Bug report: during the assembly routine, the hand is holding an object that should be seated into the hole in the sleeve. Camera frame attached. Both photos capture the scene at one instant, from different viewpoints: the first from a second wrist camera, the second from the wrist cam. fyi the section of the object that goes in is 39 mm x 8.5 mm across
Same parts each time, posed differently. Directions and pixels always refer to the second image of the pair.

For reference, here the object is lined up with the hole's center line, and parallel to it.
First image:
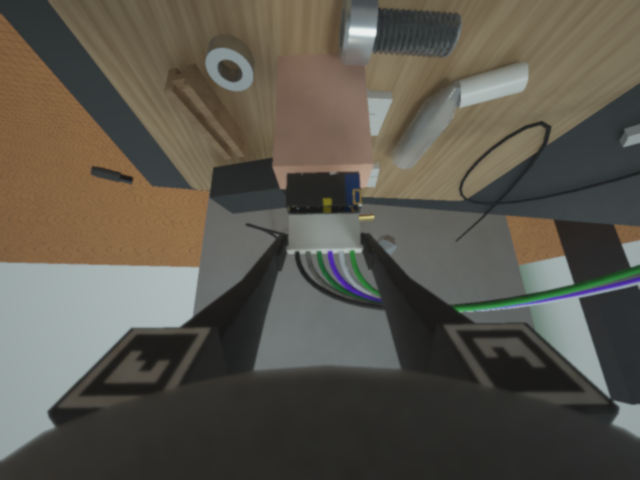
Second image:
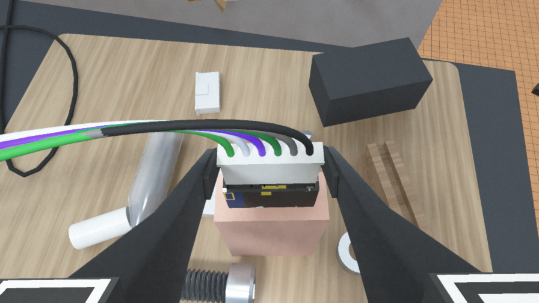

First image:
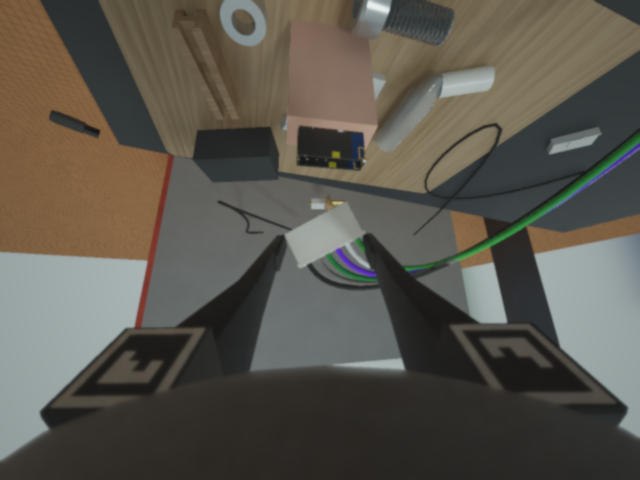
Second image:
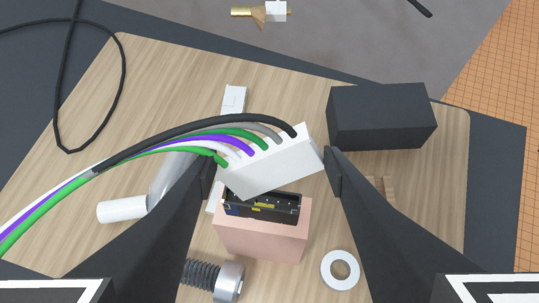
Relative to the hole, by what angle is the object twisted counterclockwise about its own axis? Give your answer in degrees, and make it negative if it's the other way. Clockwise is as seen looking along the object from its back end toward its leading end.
20
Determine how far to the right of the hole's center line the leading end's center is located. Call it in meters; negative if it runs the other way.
0.010
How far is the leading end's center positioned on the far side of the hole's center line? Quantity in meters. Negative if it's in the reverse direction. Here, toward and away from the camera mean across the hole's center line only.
-0.006
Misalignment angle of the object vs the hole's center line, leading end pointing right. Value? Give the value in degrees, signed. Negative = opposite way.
26

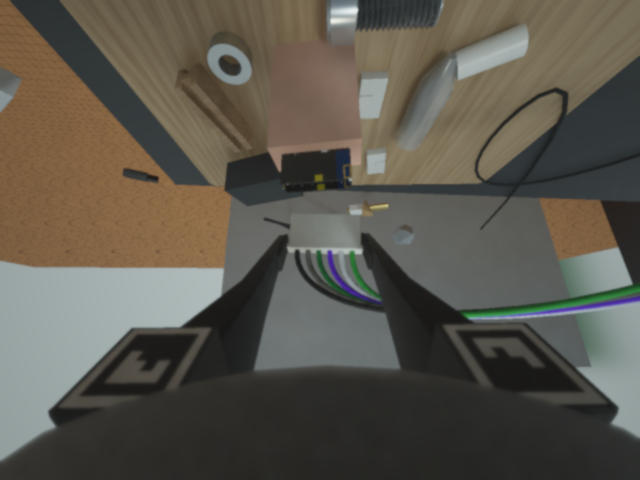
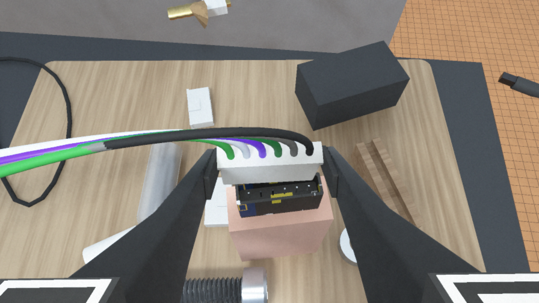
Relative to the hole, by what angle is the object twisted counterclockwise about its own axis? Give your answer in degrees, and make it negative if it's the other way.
-3
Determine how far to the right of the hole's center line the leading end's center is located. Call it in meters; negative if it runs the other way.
-0.005
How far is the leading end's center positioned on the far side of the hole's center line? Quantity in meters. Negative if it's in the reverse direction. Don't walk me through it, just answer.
-0.002
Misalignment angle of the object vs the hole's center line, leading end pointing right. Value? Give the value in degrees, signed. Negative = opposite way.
-4

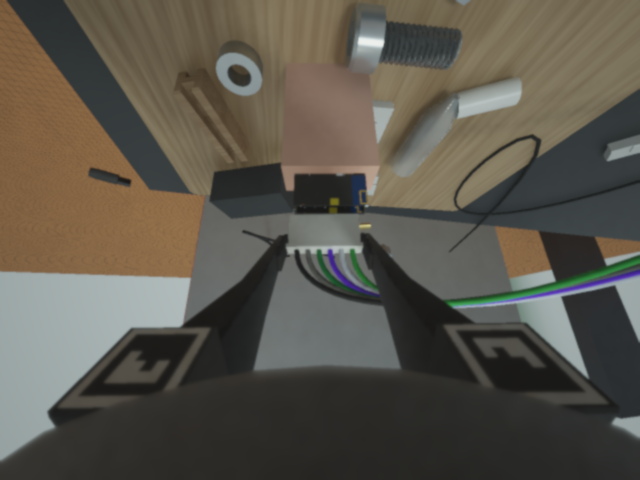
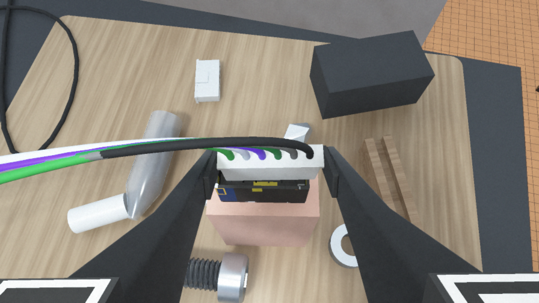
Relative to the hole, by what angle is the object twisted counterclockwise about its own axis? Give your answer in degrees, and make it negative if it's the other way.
2
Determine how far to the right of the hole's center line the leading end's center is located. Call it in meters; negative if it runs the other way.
0.004
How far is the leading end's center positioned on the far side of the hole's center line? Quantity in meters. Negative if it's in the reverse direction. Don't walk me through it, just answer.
0.000
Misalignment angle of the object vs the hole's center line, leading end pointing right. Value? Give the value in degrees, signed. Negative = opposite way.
0
